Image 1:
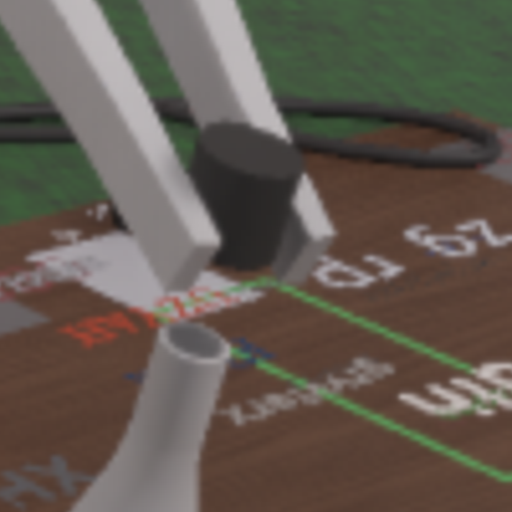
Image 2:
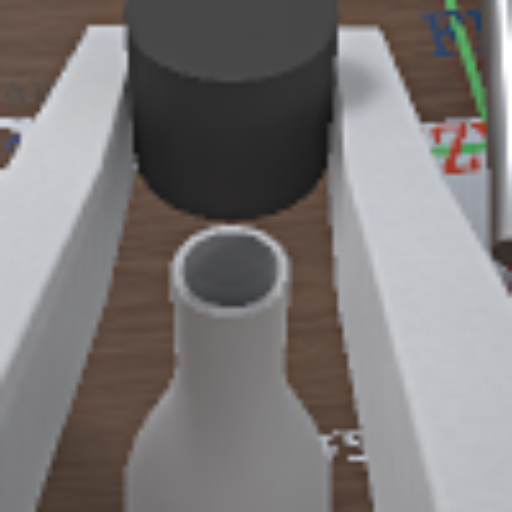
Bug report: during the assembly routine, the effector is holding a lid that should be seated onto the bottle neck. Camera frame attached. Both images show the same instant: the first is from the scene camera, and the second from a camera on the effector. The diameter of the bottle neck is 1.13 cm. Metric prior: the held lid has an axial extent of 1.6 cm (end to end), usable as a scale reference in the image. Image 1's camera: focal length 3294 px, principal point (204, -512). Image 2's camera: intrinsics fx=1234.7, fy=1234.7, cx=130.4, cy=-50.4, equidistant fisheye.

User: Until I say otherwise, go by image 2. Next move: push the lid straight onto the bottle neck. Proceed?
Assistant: Yes. It's lined up and straight, so slide it straight on.
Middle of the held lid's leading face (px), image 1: (223, 242)
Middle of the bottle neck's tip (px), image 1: (194, 341)
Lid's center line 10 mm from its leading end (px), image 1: (241, 183)
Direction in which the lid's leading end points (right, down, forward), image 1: [-0.27, 0.93, 0.24]
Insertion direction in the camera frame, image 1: [-0.27, 0.93, 0.24]
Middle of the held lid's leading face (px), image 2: (231, 150)
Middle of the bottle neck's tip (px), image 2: (230, 268)
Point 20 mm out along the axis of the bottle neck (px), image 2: (231, 120)
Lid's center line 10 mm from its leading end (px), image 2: (231, 63)
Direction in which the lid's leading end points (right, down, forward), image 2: [0.05, 0.80, 0.60]
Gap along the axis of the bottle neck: 16.8 mm
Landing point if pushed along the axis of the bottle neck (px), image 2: (231, 272)
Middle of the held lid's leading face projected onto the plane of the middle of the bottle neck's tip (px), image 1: (193, 339)
